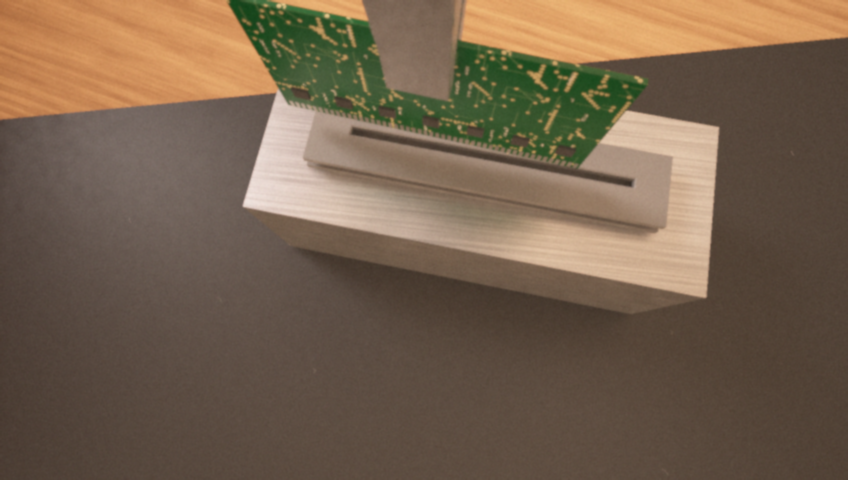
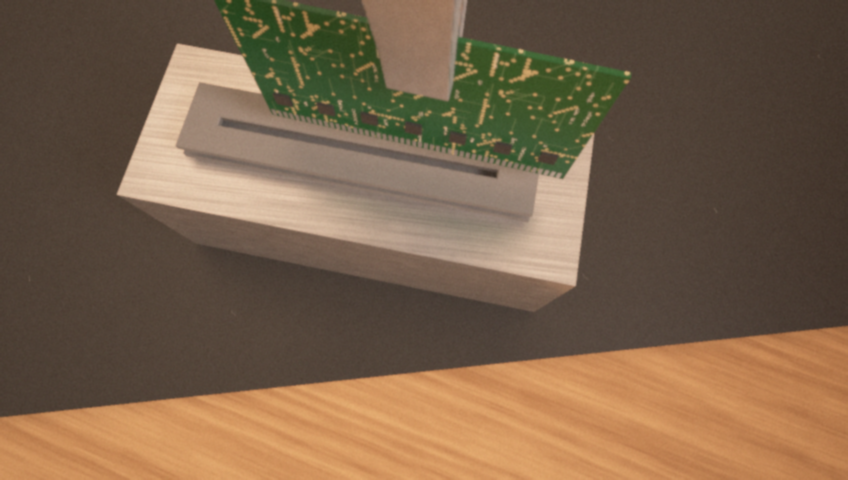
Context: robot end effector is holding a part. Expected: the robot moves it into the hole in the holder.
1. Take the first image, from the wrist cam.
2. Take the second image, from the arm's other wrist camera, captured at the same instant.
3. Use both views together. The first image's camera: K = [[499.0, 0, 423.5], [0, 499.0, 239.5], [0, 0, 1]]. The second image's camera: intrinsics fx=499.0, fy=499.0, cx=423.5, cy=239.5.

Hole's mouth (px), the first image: (490, 156)
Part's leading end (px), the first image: (430, 134)
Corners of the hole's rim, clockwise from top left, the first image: (355, 126), (632, 178), (631, 186), (353, 134)
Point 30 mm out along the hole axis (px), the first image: (503, 115)
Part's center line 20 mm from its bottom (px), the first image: (430, 106)
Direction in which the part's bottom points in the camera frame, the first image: [0.01, 0.20, 0.98]
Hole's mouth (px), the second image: (356, 146)
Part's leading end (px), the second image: (415, 144)
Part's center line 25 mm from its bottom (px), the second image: (415, 102)
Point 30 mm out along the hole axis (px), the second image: (343, 100)
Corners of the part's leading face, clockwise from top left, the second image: (281, 112), (555, 173), (554, 177), (279, 116)
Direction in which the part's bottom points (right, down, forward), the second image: [-0.01, 0.30, 0.95]
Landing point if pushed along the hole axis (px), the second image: (415, 157)
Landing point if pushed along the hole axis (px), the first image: (430, 146)
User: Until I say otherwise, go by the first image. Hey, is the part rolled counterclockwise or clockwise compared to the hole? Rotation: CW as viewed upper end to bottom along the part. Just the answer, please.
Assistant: Clockwise
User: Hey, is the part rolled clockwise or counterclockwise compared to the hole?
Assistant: Clockwise
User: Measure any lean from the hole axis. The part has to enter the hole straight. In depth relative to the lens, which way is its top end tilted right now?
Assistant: Toward the lens
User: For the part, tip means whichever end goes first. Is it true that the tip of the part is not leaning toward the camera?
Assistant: Yes
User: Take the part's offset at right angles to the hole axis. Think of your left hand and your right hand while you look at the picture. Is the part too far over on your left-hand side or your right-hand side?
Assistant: It's too far over on the left-hand side.
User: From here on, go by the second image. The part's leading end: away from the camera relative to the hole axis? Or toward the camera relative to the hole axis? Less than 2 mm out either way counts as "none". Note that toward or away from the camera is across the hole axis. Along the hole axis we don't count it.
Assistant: Toward
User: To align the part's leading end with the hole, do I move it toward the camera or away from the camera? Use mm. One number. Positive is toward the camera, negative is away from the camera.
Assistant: -7.1
